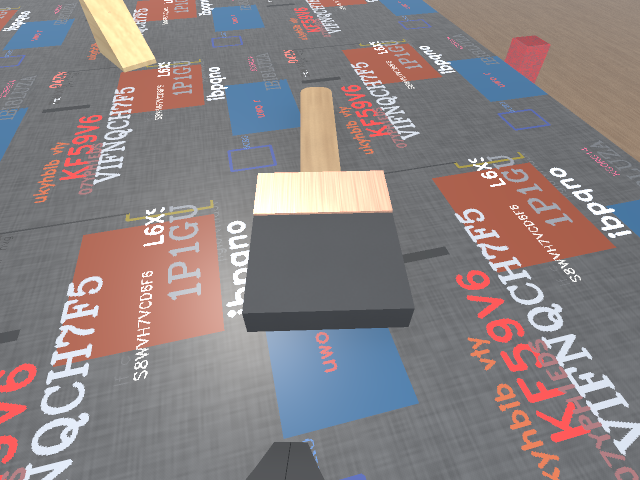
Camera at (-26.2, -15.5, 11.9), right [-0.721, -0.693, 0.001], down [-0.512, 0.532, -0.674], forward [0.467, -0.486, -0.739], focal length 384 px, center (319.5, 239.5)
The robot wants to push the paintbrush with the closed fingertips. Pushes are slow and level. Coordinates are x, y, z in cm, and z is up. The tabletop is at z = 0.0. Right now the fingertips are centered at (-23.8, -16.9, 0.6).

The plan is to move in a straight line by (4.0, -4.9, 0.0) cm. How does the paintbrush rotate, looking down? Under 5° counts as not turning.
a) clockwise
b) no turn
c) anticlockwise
b

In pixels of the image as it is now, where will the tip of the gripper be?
(313, 265)

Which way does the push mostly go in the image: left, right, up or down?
up

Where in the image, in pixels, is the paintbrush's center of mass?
(321, 198)
